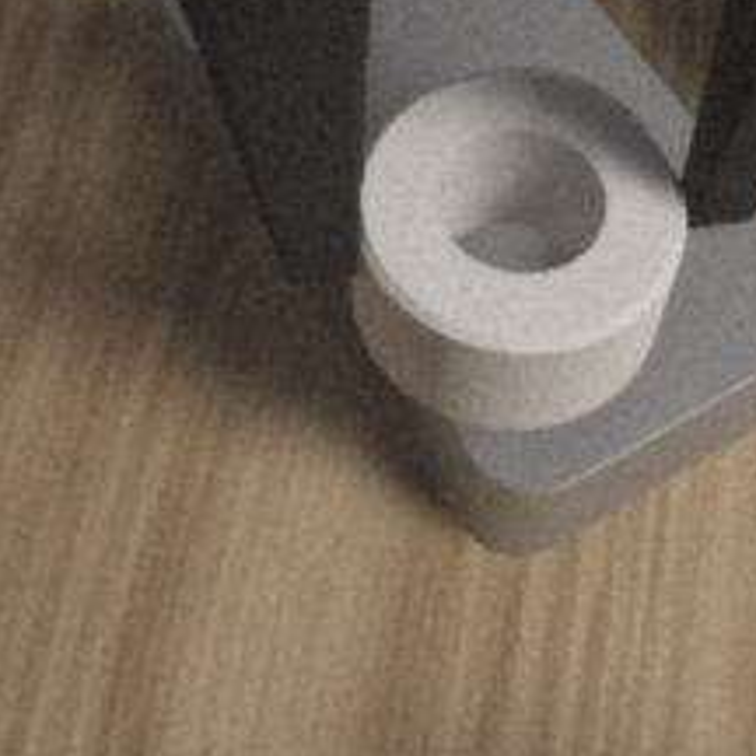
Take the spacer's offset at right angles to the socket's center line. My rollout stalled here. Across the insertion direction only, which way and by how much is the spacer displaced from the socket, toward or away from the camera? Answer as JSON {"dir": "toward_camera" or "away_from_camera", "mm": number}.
{"dir": "toward_camera", "mm": 21.0}

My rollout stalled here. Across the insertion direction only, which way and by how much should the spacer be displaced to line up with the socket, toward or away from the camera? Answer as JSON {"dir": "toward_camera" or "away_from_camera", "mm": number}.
{"dir": "away_from_camera", "mm": 21.0}

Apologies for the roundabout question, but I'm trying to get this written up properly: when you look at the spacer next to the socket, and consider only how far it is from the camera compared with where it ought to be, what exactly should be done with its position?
Move it farther from the camera
